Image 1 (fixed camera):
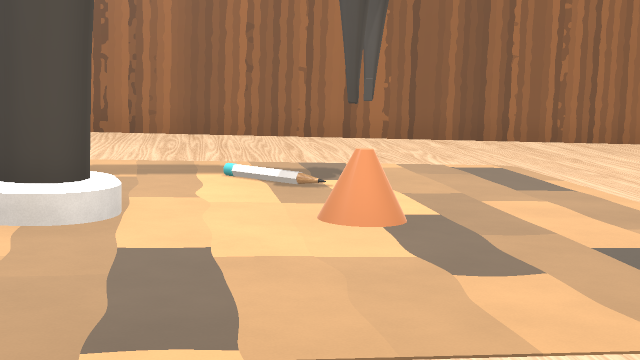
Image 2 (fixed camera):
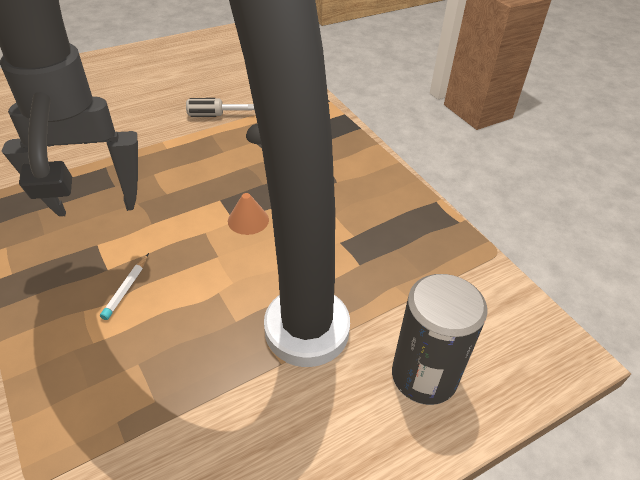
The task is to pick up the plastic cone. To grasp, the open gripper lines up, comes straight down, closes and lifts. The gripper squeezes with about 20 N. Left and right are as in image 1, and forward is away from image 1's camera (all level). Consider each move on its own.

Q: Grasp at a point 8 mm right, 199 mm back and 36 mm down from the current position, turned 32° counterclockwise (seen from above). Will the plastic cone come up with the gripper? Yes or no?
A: No

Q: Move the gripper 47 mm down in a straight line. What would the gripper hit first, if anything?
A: Nothing

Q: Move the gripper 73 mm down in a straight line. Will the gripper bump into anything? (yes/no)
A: yes

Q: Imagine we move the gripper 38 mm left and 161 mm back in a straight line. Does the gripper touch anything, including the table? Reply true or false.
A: false
